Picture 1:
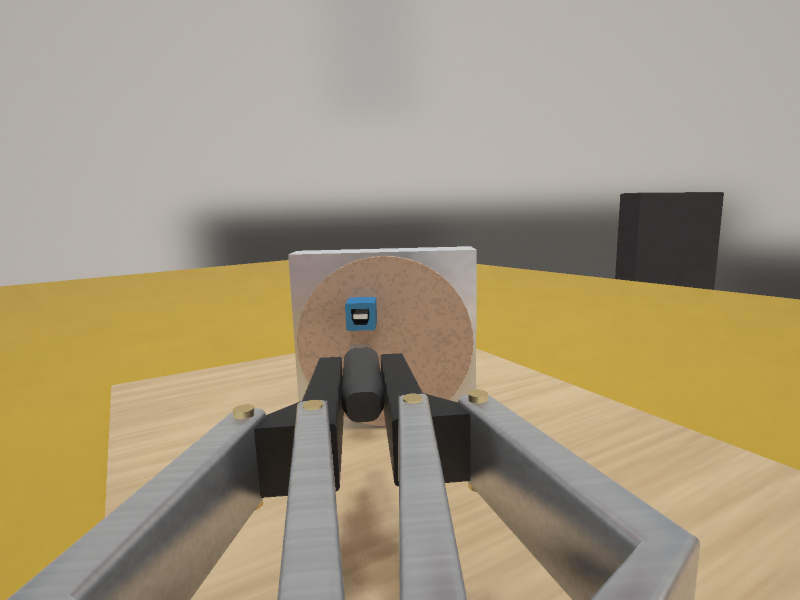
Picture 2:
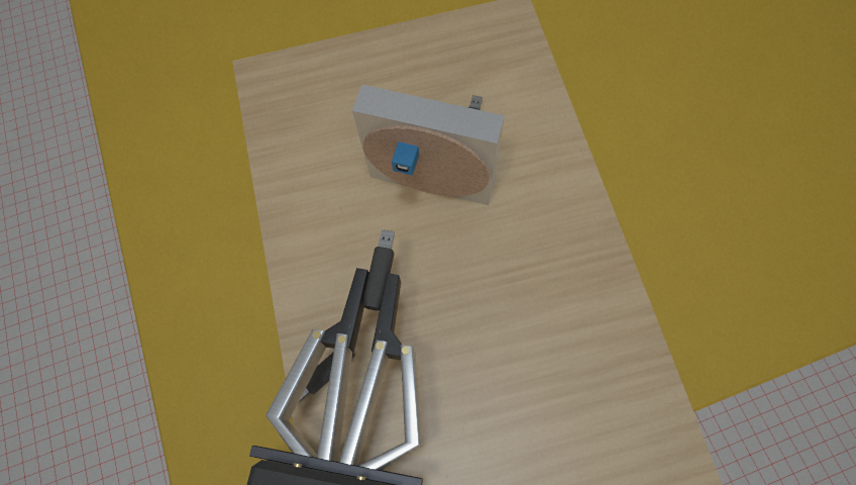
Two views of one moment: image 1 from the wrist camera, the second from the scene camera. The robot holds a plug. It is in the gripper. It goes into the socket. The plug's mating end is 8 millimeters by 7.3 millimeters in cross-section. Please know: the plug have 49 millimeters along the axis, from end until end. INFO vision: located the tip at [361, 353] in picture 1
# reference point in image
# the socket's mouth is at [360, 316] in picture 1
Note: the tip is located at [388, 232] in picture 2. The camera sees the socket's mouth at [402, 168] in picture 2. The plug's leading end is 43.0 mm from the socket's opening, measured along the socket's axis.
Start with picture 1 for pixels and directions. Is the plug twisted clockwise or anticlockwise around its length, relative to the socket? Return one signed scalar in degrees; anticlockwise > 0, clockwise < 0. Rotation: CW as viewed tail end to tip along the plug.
0
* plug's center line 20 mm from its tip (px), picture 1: [361, 371]
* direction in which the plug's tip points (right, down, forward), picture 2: [0.18, -0.92, 0.34]
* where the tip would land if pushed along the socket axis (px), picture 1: [368, 325]
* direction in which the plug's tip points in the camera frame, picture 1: [-0.09, -0.19, 0.98]
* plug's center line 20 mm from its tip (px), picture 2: [382, 262]
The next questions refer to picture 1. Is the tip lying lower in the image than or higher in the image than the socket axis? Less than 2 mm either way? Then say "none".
lower
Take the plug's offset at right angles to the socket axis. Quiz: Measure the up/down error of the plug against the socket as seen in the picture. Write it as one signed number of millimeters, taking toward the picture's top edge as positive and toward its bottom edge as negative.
-4.0 mm
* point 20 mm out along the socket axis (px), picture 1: [356, 327]
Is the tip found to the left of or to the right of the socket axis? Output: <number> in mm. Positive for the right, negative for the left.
3.6
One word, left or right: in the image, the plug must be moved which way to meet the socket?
left
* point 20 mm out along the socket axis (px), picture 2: [393, 196]
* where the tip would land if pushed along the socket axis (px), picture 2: [407, 172]
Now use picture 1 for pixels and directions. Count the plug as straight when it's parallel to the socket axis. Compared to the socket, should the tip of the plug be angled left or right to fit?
Right.
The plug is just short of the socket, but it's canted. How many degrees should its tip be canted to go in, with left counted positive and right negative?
-5°
